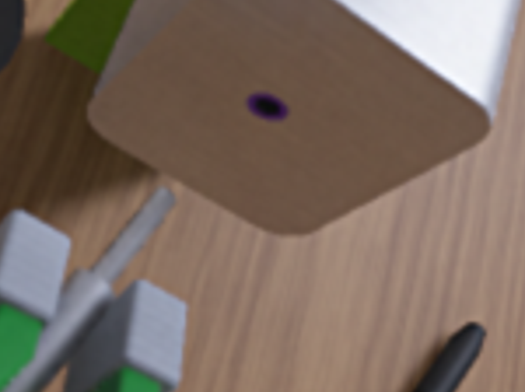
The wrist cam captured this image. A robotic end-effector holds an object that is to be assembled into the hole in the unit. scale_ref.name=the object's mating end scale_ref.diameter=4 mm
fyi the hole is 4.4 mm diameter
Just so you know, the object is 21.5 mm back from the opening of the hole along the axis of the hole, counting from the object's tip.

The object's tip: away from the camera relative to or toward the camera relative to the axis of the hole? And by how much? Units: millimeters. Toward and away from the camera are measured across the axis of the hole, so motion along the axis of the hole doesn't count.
Toward, 0.9 mm
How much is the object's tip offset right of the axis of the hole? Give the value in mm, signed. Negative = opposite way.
-9.6
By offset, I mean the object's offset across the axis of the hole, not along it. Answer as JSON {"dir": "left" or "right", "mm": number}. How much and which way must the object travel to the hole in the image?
{"dir": "right", "mm": 9.6}
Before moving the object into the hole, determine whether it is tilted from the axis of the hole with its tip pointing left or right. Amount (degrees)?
Right, 16°
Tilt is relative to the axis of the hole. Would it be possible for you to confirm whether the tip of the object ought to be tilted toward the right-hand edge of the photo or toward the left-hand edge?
It ought to be tilted toward the left-hand edge.
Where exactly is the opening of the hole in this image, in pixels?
(267, 106)
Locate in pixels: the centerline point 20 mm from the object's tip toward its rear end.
(86, 295)
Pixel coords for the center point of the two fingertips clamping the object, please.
(71, 294)
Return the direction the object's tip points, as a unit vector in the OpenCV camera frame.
[0.52, -0.74, 0.42]
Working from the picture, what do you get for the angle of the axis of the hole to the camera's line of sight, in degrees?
55°
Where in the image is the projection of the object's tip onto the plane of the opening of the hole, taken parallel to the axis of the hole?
(211, 81)
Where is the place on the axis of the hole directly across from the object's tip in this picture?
(228, 219)
